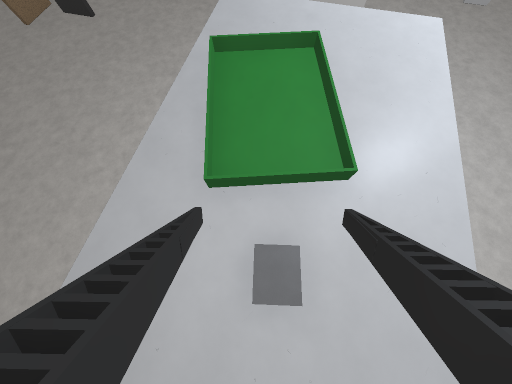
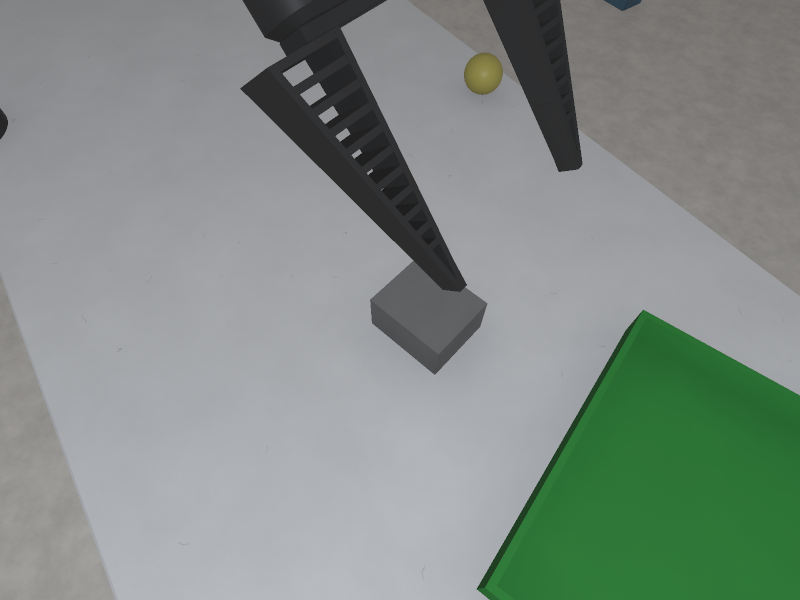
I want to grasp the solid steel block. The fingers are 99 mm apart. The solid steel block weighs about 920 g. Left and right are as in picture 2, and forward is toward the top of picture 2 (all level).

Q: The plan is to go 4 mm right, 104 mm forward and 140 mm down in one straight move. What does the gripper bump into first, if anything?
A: The solid steel block
